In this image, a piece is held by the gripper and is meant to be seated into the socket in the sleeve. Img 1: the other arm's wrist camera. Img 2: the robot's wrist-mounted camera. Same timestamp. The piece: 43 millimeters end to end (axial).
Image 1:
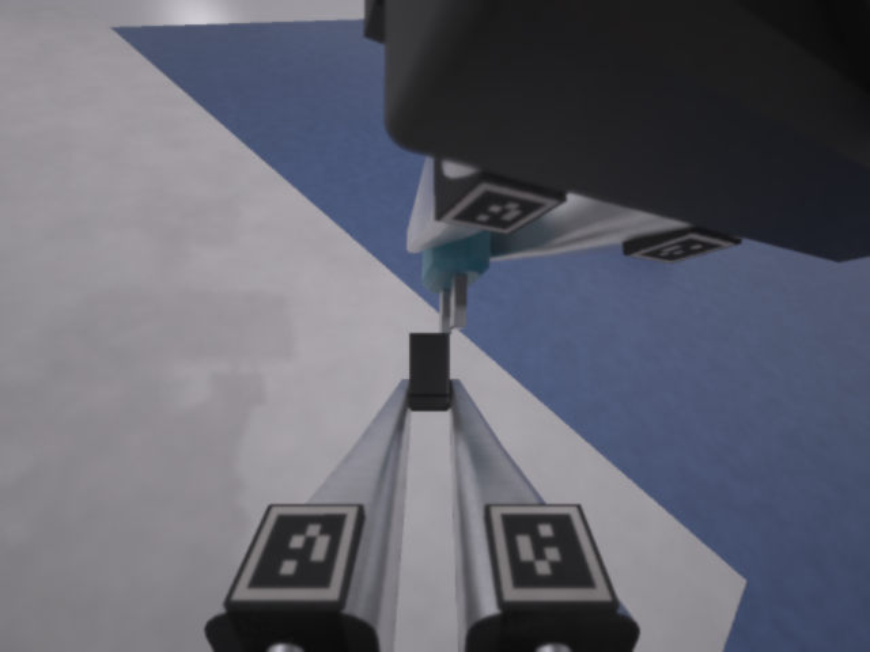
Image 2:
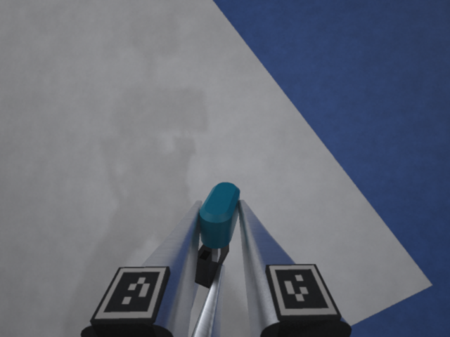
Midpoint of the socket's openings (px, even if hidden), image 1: x=430, y=338
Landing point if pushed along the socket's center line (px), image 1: x=451, y=338
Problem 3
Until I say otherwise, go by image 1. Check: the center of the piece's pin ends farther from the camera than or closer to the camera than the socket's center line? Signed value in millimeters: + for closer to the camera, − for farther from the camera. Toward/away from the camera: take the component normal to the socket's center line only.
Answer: 1
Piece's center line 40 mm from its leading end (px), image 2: x=221, y=200
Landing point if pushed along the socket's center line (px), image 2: x=220, y=248
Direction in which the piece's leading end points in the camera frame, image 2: [-0.03, 0.90, 0.44]
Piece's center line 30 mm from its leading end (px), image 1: x=453, y=251
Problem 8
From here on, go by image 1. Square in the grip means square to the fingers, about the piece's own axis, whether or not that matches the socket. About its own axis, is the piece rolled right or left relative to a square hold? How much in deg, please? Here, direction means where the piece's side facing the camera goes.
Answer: Left, 15°
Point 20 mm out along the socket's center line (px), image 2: x=211, y=223
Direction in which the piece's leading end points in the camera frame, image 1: [-0.04, 0.99, -0.14]
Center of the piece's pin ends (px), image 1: x=451, y=332
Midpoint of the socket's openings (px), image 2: x=212, y=243
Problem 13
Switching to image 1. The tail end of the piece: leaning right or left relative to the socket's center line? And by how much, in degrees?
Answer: Right, 2°
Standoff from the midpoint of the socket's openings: 2 mm
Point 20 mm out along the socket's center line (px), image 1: x=430, y=284
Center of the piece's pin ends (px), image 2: x=220, y=245
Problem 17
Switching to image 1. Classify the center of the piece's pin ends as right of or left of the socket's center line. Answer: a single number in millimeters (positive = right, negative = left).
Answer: 7
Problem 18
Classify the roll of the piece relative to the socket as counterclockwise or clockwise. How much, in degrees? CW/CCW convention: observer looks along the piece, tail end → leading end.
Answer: Counterclockwise, 10°
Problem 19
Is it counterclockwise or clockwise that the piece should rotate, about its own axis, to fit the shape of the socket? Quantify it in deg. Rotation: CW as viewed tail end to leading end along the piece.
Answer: Clockwise, 10°
